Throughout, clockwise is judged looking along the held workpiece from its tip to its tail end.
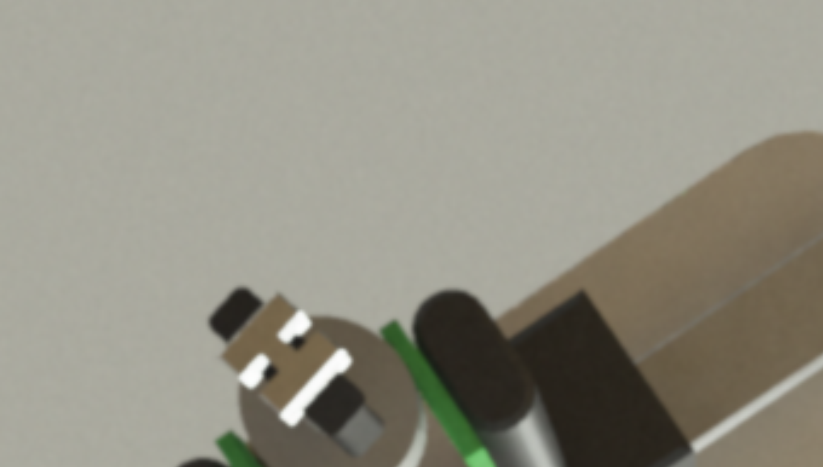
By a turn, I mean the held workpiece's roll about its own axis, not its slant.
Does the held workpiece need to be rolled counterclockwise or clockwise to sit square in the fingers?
Clockwise
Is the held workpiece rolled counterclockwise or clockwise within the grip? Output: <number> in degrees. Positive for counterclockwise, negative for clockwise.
14
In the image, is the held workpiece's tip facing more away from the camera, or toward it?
Toward
